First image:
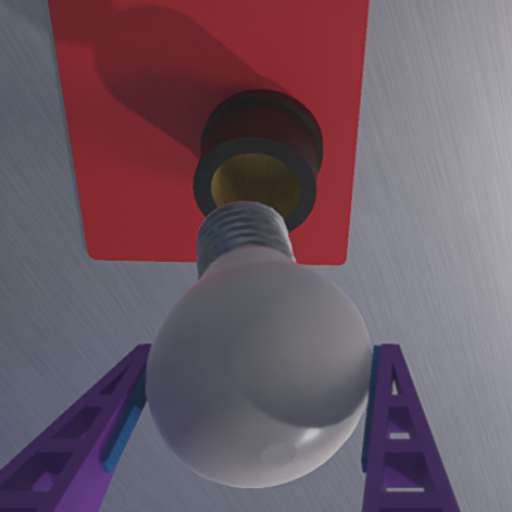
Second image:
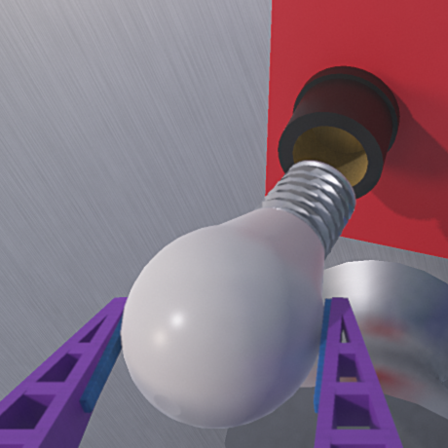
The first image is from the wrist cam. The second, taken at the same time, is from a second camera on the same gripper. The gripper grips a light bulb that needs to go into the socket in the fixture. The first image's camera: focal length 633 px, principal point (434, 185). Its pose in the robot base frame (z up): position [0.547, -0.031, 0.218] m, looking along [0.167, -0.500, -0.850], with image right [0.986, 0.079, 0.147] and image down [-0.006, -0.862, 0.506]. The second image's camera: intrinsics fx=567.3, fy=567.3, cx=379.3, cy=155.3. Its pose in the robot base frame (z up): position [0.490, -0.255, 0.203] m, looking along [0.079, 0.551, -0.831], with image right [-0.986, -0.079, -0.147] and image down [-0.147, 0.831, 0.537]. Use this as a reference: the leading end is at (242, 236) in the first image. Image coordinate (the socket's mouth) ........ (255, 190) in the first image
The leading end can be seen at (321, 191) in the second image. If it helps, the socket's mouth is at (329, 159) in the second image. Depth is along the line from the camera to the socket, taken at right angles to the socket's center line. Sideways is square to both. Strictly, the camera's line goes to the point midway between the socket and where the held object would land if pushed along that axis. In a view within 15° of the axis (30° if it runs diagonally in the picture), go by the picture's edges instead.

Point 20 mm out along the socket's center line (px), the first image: (249, 225)
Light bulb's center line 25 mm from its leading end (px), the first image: (250, 286)
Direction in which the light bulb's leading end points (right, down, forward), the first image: [-0.34, -0.46, 0.82]
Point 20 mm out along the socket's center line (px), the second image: (316, 192)
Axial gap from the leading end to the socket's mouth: 22.4 mm
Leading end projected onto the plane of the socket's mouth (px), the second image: (335, 154)
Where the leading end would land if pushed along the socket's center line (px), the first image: (249, 197)
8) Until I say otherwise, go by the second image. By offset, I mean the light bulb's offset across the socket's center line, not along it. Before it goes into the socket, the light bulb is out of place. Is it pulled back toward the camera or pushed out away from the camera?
Pulled back
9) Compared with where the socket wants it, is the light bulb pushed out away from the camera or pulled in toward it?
Pulled in
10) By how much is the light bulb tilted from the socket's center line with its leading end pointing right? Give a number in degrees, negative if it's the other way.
+10
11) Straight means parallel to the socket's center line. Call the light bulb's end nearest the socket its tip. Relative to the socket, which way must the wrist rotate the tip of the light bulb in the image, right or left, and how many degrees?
Left, 10 degrees
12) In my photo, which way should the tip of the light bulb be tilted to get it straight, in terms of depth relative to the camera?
Away from the camera
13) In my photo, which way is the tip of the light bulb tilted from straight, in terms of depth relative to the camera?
Toward the camera
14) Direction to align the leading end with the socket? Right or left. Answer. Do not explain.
Left
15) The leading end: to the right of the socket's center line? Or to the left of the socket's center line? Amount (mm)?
1.3 mm right
